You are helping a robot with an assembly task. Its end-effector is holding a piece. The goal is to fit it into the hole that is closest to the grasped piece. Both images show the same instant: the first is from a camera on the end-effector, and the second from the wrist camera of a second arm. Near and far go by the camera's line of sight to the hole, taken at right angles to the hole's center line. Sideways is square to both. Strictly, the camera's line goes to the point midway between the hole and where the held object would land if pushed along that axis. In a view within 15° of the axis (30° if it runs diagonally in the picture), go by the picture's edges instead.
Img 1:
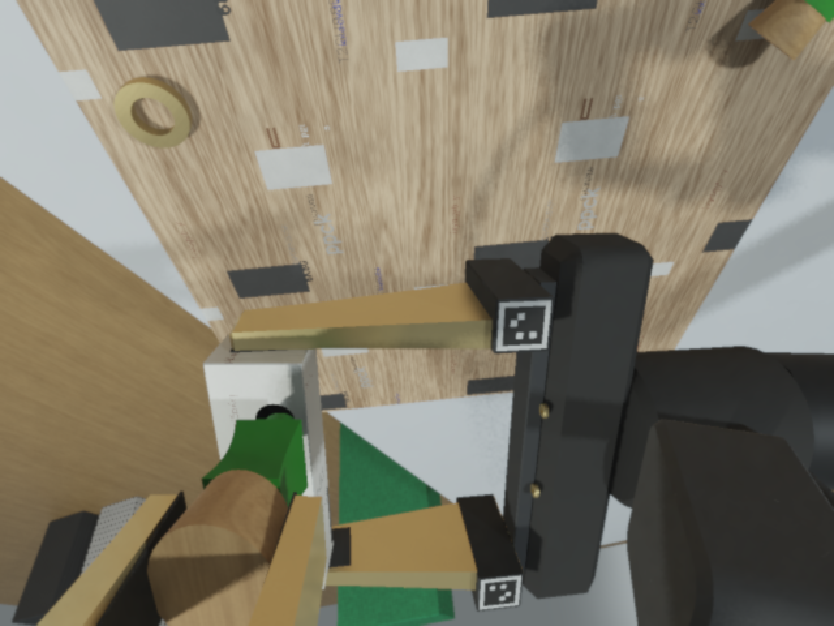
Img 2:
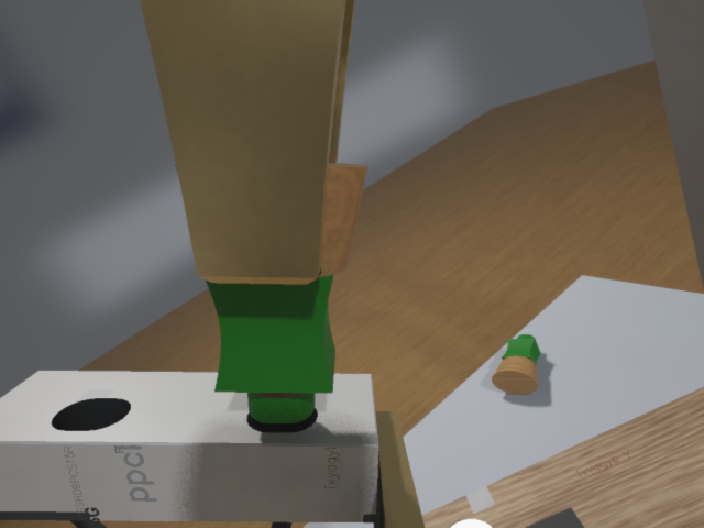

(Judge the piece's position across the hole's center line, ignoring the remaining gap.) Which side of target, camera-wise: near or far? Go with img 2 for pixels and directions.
Near.
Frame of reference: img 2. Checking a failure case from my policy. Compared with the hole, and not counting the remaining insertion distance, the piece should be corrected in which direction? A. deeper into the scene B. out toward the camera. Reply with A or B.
A
